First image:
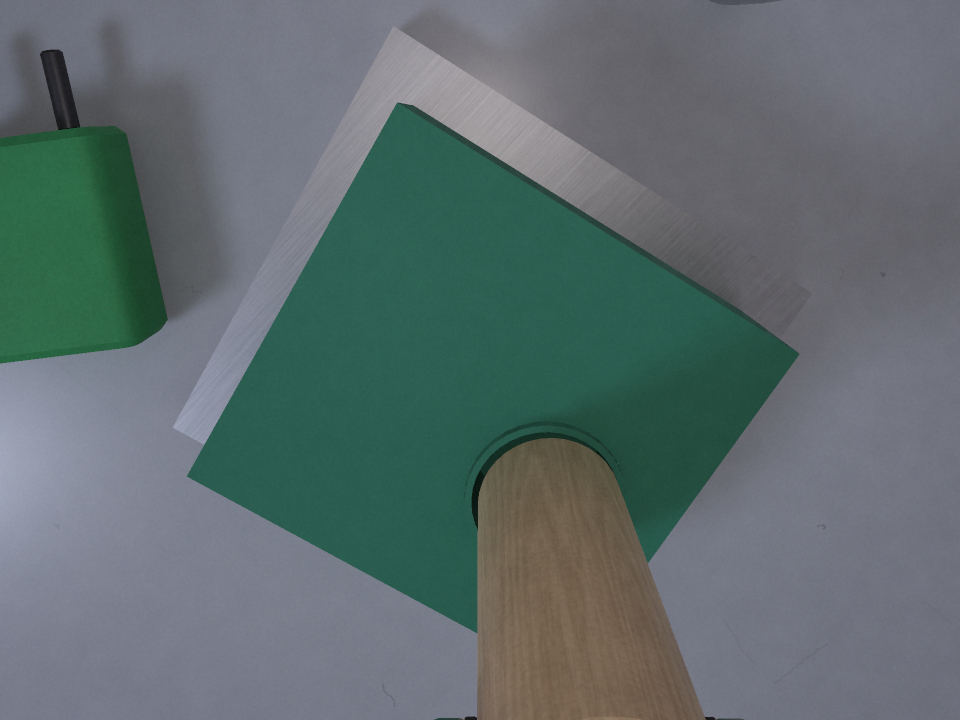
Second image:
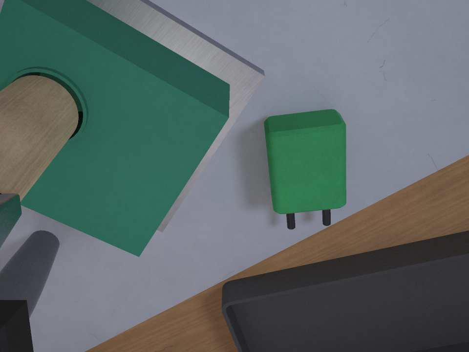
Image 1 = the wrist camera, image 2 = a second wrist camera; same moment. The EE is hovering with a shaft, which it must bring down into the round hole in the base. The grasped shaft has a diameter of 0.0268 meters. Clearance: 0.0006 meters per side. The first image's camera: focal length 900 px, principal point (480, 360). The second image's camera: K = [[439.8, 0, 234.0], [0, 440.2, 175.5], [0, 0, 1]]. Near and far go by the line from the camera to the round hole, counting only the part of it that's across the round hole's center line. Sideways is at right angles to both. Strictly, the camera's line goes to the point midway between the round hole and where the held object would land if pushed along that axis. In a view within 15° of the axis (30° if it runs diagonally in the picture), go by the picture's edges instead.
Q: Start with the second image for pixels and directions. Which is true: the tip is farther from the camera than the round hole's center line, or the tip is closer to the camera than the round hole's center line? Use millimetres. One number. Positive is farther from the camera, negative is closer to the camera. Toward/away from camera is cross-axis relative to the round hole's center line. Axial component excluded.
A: 1
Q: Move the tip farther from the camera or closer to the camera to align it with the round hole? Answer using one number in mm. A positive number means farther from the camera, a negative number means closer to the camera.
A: -1
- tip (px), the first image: (549, 505)
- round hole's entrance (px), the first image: (545, 502)
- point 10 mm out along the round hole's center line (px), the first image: (549, 525)
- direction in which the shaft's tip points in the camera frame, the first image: [0.00, -0.27, 0.96]
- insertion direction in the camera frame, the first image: [0.00, -0.26, 0.97]
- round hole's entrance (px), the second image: (44, 109)
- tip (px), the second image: (41, 111)
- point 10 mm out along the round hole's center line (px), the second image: (34, 120)
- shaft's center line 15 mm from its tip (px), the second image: (24, 127)
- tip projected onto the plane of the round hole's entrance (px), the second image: (43, 109)
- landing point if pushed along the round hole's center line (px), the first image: (548, 502)
